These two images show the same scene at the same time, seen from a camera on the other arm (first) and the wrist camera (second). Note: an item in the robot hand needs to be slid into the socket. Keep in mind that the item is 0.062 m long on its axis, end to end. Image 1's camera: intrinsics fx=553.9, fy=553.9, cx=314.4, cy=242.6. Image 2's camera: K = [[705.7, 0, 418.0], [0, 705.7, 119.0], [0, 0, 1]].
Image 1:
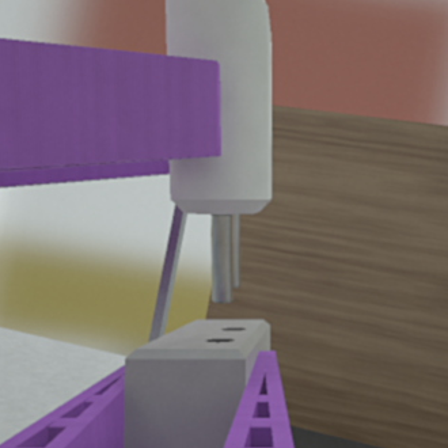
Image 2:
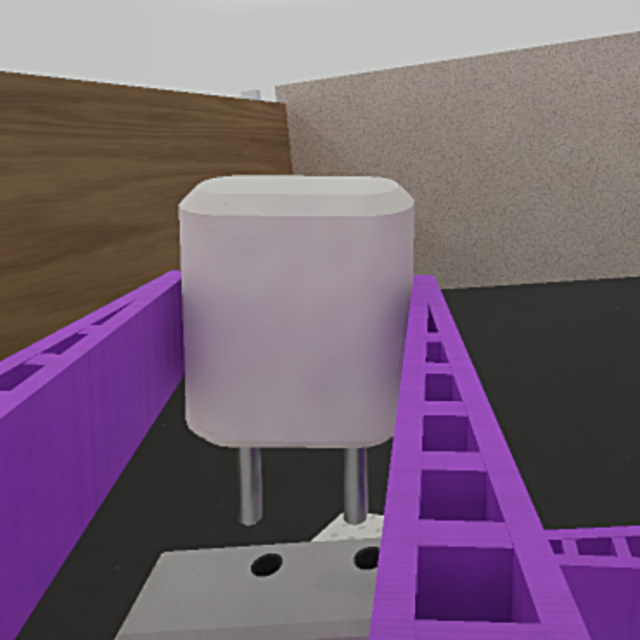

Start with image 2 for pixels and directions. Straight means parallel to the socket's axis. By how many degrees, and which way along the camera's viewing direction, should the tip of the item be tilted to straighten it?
2° toward the camera
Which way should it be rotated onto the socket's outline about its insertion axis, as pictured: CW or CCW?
CW
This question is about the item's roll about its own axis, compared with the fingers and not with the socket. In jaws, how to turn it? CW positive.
+2°
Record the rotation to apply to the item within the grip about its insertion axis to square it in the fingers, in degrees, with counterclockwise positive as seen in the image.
-2°
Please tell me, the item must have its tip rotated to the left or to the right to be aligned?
To the right.
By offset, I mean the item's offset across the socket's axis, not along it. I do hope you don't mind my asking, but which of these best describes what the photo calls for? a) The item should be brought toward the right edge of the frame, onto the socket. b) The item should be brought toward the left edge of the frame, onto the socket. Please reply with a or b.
a
